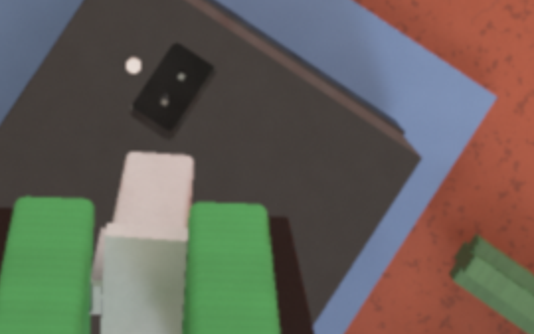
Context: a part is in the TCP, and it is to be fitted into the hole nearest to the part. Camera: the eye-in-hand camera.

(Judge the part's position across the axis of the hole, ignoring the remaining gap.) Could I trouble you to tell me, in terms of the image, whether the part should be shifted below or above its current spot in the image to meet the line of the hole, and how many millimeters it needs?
Above, 4 mm
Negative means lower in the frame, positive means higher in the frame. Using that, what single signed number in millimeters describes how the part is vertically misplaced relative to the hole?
-4 mm
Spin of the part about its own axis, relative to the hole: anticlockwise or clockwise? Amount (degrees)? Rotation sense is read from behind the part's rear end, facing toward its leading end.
Anticlockwise, 30°
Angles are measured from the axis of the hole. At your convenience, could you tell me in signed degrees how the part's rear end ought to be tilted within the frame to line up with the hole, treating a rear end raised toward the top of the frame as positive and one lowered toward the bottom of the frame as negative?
+16°
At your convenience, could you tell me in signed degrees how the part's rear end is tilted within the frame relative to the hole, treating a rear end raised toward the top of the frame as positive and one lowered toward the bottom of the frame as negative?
-16°
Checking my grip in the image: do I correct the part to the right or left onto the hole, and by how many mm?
Right, 1 mm
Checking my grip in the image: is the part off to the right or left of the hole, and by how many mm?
Left, 1 mm
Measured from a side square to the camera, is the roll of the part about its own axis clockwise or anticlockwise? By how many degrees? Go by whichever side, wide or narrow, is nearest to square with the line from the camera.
Anticlockwise, 5°
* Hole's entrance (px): (172, 91)
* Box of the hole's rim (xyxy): [126, 40, 218, 142]
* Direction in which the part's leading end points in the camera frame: [0.03, -0.24, 0.97]
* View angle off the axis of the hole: 9°
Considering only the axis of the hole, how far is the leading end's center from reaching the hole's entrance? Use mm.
Hard to tell from nearly end-on: probably 42 to 61 mm. A side view would help.
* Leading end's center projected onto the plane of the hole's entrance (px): (165, 118)
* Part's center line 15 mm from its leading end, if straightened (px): (154, 245)
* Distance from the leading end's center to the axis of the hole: 4 mm
